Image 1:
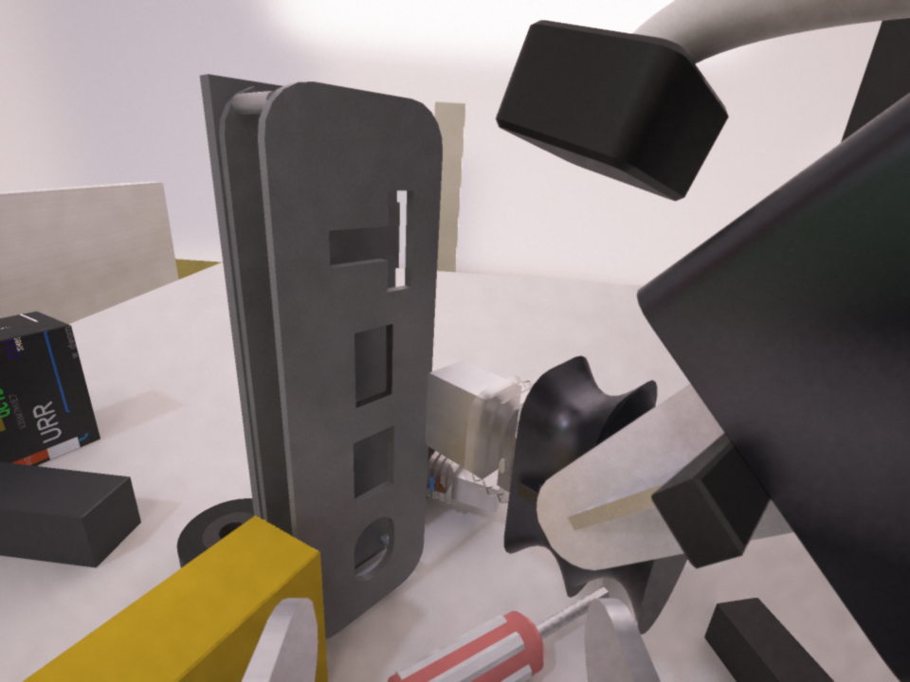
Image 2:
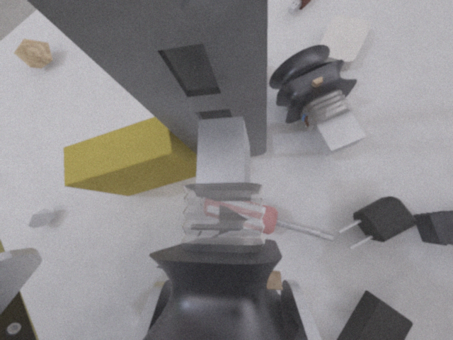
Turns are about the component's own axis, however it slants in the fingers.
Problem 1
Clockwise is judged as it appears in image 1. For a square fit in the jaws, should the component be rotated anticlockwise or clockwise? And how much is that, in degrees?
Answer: 11° clockwise
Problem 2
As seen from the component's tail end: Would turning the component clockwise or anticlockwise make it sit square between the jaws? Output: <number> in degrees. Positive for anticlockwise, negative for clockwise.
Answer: -11
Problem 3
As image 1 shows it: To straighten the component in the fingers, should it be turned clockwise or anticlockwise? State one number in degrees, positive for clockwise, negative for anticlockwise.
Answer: 11
